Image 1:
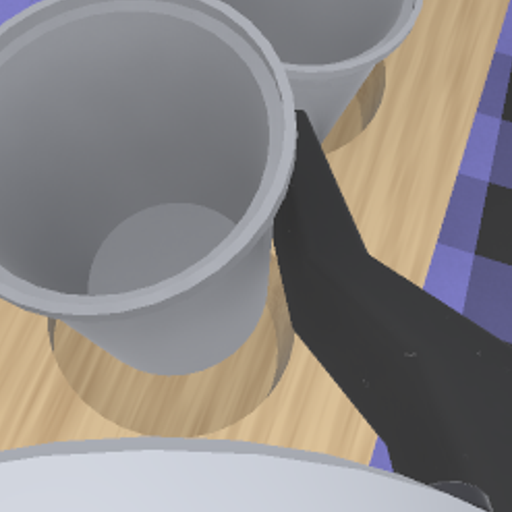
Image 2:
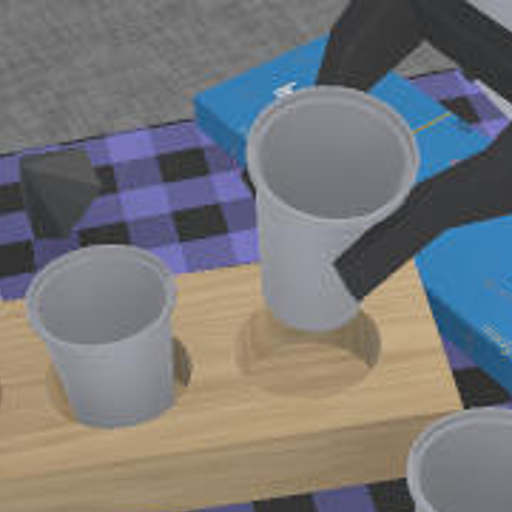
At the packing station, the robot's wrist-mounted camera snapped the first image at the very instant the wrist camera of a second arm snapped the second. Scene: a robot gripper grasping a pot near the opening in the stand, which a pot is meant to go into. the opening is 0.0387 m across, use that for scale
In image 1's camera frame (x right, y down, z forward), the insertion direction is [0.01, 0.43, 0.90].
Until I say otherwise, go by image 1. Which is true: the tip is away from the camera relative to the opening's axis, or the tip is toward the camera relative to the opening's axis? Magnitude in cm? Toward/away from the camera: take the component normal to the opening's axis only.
0.2 cm toward
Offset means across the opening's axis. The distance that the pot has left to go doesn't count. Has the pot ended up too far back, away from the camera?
No
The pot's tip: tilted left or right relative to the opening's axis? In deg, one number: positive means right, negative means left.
12.8
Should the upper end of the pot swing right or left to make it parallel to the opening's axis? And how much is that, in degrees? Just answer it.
12.8° right
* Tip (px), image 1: (173, 283)
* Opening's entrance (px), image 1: (170, 312)
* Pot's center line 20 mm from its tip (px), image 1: (145, 225)
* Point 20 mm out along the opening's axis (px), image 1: (179, 265)
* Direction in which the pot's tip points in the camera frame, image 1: [0.23, 0.42, 0.88]
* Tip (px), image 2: (313, 288)
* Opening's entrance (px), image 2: (306, 345)
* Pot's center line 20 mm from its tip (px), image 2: (321, 229)
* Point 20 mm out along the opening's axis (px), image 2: (305, 281)
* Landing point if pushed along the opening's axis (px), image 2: (314, 343)
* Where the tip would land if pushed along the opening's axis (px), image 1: (166, 323)
